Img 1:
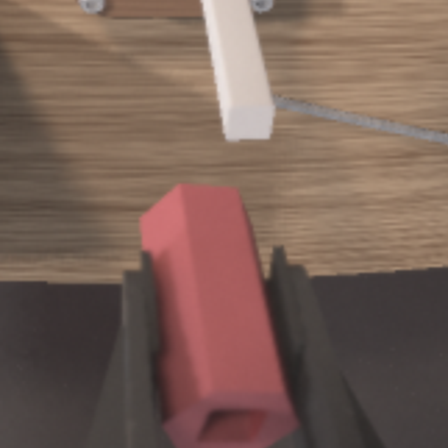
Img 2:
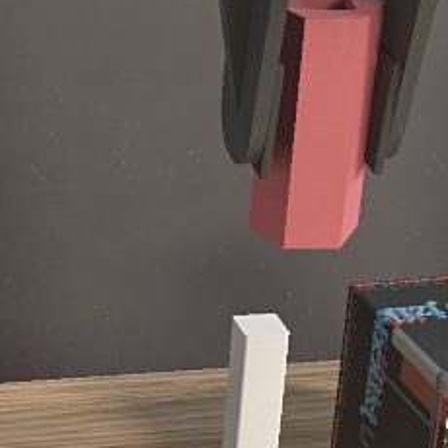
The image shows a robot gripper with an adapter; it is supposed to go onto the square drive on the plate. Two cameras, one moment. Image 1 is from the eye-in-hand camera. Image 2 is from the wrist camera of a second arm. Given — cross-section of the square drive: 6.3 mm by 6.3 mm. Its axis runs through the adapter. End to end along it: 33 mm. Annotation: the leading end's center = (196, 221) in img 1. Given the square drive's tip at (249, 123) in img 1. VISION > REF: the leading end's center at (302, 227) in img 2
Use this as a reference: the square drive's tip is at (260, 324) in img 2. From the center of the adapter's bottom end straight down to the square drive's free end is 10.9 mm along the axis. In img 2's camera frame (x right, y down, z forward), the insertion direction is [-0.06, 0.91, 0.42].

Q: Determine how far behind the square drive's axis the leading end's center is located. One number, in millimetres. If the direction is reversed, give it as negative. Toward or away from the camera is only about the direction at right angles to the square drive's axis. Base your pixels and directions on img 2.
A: 10.0

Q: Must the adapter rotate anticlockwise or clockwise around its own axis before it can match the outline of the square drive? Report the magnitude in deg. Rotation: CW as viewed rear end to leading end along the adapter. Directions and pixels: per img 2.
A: 9 degrees anticlockwise

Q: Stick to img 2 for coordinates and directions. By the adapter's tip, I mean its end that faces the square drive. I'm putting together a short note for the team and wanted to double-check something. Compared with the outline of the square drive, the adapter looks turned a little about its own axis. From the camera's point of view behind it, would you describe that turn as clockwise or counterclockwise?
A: Clockwise

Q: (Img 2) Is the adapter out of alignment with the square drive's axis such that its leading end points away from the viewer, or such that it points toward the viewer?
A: Away

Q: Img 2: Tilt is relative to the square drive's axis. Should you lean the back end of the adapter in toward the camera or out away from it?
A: away
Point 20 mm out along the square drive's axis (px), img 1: (270, 232)
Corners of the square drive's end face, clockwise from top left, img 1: (229, 106), (275, 105), (269, 138), (225, 140)
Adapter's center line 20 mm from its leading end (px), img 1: (216, 335)
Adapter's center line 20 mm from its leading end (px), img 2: (316, 95)
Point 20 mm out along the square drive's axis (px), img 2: (273, 189)
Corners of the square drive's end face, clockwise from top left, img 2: (232, 316), (275, 313), (289, 333), (245, 336)
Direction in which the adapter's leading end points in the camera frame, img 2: [-0.05, 0.87, 0.50]
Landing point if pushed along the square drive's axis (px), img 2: (295, 297)
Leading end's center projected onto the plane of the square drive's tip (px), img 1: (189, 163)

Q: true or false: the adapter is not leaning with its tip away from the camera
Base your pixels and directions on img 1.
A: false
